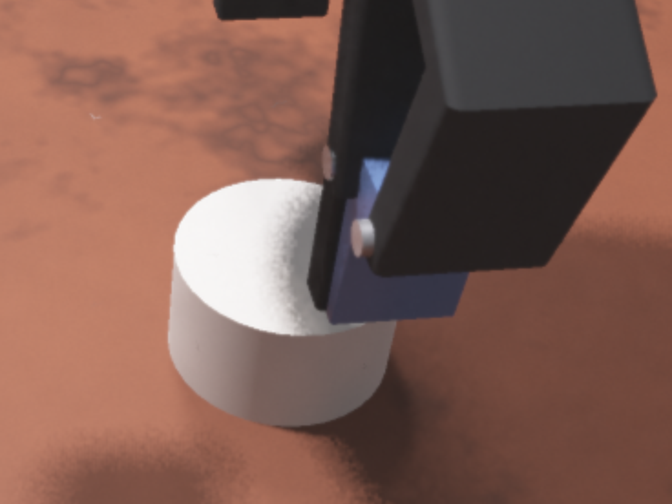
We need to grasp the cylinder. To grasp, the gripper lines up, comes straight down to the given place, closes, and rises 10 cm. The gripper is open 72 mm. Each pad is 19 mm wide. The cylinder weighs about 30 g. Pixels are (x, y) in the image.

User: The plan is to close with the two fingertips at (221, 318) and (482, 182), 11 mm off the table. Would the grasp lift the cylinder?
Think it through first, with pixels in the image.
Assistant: Way in: a finger hits the cylinder at (236, 317).
Answer: No.
